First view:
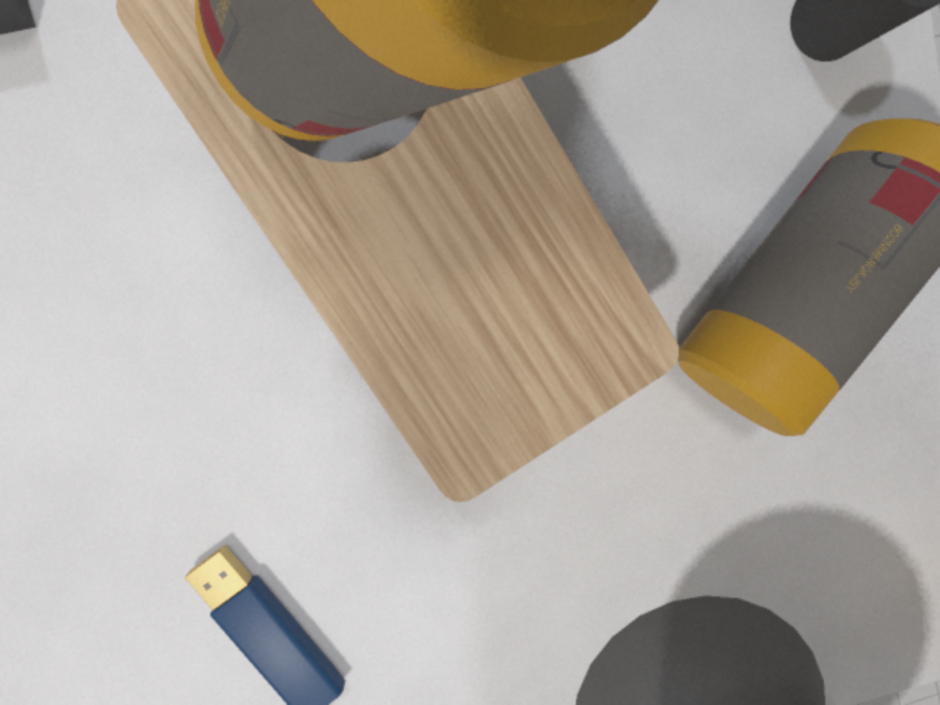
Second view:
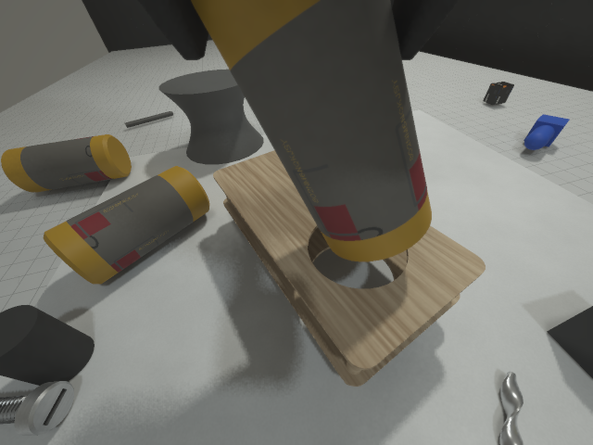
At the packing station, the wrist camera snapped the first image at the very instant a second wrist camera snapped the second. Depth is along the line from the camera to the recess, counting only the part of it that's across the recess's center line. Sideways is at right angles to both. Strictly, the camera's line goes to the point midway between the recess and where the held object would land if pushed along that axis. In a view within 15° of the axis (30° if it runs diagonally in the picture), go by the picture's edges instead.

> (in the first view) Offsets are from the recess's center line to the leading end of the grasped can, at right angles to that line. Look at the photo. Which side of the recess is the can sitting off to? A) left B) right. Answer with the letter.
A
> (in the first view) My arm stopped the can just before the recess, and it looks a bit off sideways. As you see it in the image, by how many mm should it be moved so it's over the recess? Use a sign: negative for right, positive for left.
-5 mm
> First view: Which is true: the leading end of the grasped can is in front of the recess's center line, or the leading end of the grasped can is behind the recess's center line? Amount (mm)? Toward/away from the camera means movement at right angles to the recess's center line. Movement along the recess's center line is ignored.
Behind, 3 mm
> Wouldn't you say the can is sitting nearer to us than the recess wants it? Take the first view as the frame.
No
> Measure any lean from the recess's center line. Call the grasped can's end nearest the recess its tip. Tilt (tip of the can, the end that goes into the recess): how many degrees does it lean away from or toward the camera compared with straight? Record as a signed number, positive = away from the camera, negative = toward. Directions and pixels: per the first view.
17°
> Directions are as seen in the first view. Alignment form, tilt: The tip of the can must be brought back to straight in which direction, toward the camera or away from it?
The tip must be brought back 17° toward the camera.
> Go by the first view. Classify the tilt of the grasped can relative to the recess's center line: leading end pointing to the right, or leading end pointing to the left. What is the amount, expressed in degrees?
Left, 19°
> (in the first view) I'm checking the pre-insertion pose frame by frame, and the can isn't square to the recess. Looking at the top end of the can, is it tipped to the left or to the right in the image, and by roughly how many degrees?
To the right, about 19°
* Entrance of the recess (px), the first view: (340, 64)
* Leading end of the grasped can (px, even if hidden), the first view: (301, 37)
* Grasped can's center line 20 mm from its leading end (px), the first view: (332, 3)
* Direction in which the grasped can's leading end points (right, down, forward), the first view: [-0.45, -0.23, 0.86]
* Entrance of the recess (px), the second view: (356, 245)
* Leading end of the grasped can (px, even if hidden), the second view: (375, 226)
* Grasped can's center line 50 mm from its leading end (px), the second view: (315, 70)
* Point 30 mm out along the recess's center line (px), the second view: (368, 177)
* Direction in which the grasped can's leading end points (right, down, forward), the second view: [0.45, 0.72, 0.53]
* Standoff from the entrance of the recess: 10 mm
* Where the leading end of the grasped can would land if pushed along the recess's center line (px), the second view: (370, 246)
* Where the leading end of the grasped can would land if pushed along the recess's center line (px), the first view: (312, 60)
